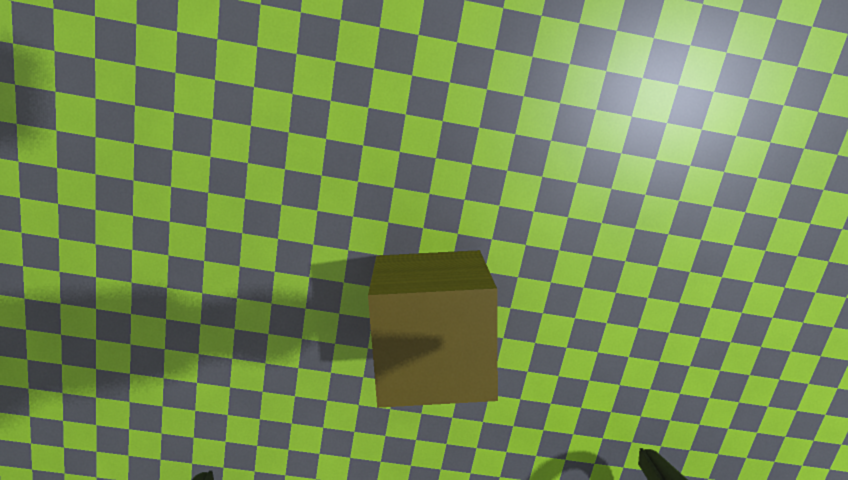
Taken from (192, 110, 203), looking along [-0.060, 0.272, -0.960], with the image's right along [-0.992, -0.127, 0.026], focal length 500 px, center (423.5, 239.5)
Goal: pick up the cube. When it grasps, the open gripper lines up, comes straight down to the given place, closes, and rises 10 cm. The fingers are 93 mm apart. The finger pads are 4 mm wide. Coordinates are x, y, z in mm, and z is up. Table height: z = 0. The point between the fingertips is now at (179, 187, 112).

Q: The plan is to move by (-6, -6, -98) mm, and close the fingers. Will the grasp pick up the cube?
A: Yes
